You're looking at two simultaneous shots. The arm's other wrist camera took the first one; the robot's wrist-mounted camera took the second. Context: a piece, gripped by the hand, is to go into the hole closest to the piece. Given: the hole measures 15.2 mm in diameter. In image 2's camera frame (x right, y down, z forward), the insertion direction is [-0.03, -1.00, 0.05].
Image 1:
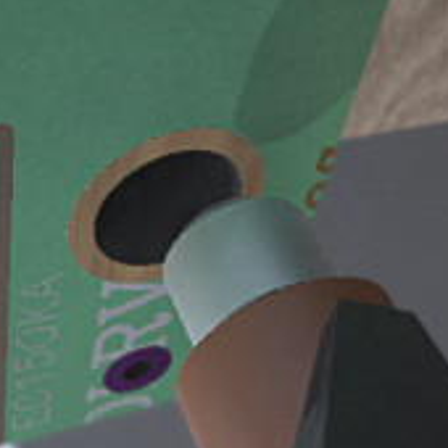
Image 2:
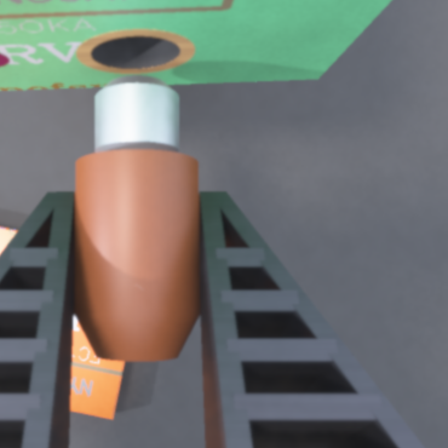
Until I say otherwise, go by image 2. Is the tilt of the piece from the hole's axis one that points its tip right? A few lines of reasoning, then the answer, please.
Tip at [137, 86]
30 mm back along its center line: [137, 256]
If it were straight, that would be at [142, 256]
The difference has a component of 5.6 px left
At about 5.82 px/mm, that's 5.6 / 5.82 = 1.0 mm
Its tail end leans asin(1.0 / 30) = 2° that way, so its tip points right
Answer: Yes
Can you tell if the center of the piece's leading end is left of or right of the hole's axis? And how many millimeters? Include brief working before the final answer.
Tip at [137, 86], hole at [135, 53]
Gap along the axis ≈ 4.2 mm
Pushed straight in, it lands at [136, 62]
Its miss has a component of 0.4 px right
Scale that way ≈ 5.79 px/mm
Offset = 0.4 / 5.79 = 0.1 mm
Answer: 0.1 mm right
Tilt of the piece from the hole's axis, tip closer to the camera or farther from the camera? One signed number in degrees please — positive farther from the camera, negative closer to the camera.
3
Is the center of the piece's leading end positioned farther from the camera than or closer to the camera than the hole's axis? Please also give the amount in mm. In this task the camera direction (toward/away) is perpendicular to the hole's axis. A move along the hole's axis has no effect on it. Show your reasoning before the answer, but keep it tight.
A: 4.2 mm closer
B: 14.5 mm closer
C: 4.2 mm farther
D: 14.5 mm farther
Image 2: tip at [137, 86], hole at [135, 53]
Image 1: tip at [228, 234], hole at [169, 210]
Let g be the gap along the axis, d the offset away from image 2's camera, and s the offset to the right in image 2
s ≈ 0.1 mm
In image 2 it looks 5.5 mm out along the axis: 0.94 g + 0.35 d = 5.5
In image 1 it looks 3.8 mm across the axis (right is positive): 0.89 d + 0.46 s = 3.8
Solving: g = 4.3 mm, d = 4.2 mm
Answer: C
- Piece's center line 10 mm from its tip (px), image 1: [269, 317]
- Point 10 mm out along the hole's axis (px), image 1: [213, 290]
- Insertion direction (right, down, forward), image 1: [-0.45, -0.81, 0.37]
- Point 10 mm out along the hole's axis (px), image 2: [137, 112]
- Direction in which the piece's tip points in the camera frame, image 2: [0.00, -1.00, 0.10]
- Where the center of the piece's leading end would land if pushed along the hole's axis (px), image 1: [209, 202]
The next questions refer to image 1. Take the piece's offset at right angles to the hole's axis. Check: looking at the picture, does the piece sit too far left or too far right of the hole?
Too far right
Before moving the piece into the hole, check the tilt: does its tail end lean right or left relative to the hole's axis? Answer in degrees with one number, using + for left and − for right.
3
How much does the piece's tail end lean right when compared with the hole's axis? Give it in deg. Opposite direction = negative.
-3
